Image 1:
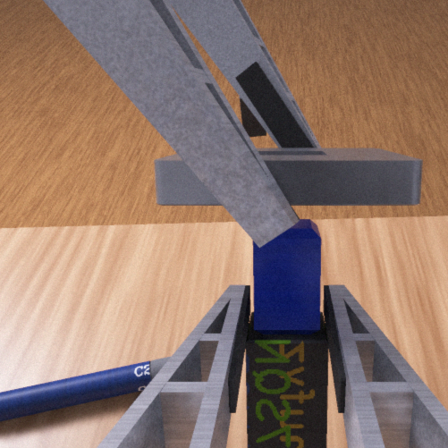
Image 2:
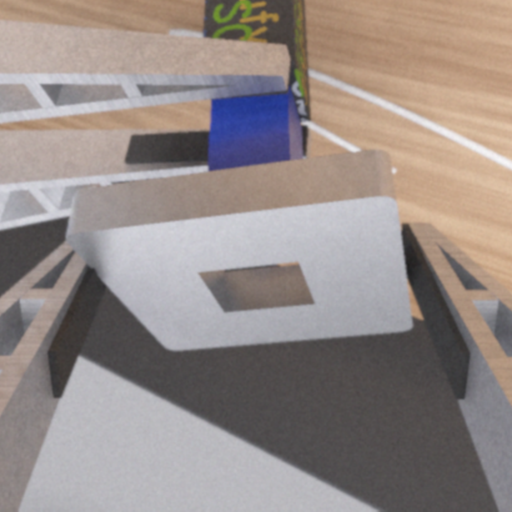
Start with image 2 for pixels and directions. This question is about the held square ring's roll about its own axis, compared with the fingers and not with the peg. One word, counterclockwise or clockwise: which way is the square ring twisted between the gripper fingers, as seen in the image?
counterclockwise
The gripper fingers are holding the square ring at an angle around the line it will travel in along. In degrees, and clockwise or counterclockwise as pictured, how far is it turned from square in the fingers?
13 degrees, counterclockwise
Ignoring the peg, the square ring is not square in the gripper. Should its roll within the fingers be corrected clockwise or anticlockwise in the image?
Clockwise
